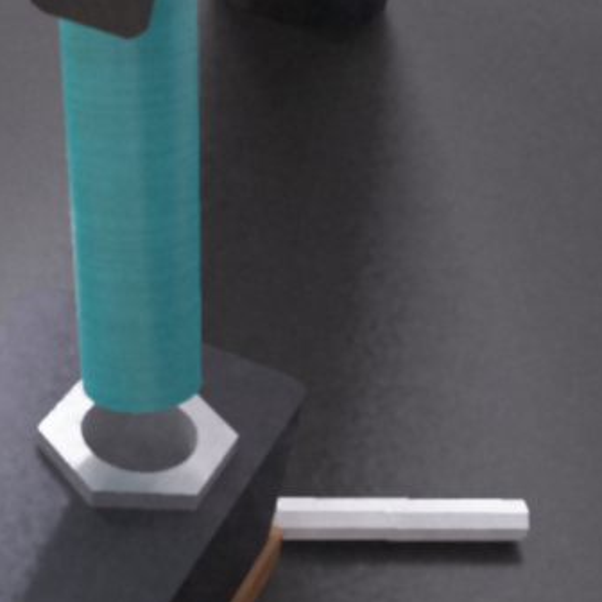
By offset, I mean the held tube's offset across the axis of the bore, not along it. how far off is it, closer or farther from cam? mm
closer, 3.6 mm
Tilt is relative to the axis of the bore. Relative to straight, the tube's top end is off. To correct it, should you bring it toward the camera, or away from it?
toward
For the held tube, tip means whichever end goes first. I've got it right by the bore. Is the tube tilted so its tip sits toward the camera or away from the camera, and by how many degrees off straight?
Tip toward the camera, 11°
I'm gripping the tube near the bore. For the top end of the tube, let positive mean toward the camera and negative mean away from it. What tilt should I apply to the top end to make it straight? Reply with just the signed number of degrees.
11
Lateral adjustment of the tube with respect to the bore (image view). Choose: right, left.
Right
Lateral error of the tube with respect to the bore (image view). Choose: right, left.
Left
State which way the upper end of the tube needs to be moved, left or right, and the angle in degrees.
Right, 9 degrees
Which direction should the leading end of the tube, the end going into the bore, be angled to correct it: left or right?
left
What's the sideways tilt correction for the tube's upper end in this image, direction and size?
Right, 9°
